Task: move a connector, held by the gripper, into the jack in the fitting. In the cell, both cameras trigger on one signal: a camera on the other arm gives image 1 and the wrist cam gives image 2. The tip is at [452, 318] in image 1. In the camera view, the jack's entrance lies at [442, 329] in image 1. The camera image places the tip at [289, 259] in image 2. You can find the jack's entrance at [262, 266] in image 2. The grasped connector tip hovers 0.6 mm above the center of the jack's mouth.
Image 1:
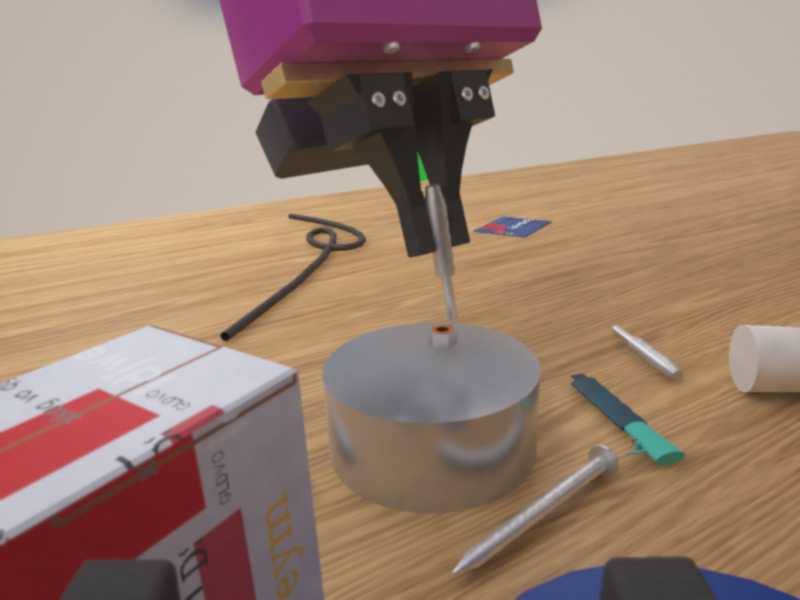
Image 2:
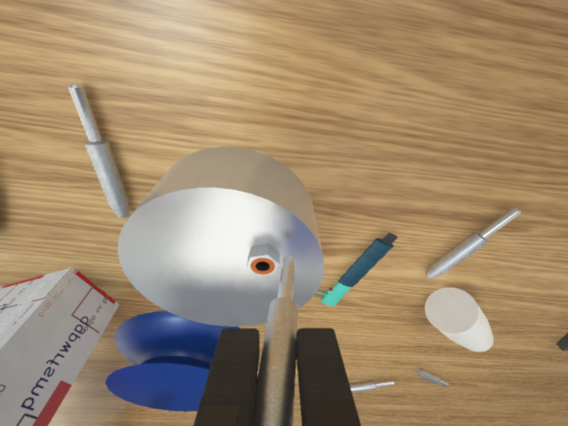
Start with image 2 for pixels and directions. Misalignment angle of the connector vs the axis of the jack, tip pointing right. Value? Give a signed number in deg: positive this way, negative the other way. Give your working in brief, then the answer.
Tip at [289, 259]
30 mm back along its center line: [279, 353]
If it were straight, that would be at [294, 359]
The difference has a component of 15.3 px left
At about 4.61 px/mm, that's 15.3 / 4.61 = 3.3 mm
Its rear end leans asin(3.3 / 30) = 6° that way, so its tip points right
Final answer: 6

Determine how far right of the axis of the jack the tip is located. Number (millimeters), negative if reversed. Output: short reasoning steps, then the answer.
Tip at [289, 259], jack at [262, 266]
Gap along the axis ≈ 0.6 mm
Pushed straight in, it lands at [289, 258]
Its miss has a component of 26.6 px right
Scale that way ≈ 3.09 px/mm
Offset = 26.6 / 3.09 = 8.6 mm
Final answer: 8.6

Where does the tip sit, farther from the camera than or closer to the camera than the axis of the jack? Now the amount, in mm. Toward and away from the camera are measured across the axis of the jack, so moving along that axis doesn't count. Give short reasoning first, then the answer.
Image 2: tip at [289, 259], jack at [262, 266]
Image 1: tip at [452, 318], jack at [442, 329]
Let g be the gap along the axis, d the offset away from image 2's camera, and s the offset to the right in image 2
s ≈ 8.6 mm
In image 2 it looks -2.6 mm out along the axis: 0.74 g + 0.67 d - 0.05 s = -2.6
In image 1 it looks 3.9 mm out along the axis: 0.92 g - 0.3 d + 0.26 s = 3.9
Solving: g = 0.6 mm, d = -3.8 mm
Final answer: closer, 3.8 mm

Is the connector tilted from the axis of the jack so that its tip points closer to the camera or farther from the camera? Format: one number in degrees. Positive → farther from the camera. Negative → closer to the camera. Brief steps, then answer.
Tip at [289, 259]
30 mm back along its center line: [279, 353]
If it were straight, that would be at [294, 359]
The difference has a component of 4.7 px closer to the camera
At about 2.1 px/mm, that's 4.7 / 2.1 = 2.2 mm
Its rear end leans asin(2.2 / 30) = 4° that way, so its tip points farther from the camera
Final answer: 4
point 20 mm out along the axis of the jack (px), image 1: [441, 276]
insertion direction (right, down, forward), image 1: [0.04, 0.94, 0.35]
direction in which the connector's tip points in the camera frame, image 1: [0.17, 0.92, 0.35]
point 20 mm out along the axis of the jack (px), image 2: [258, 323]
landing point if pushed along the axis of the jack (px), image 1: [452, 320]
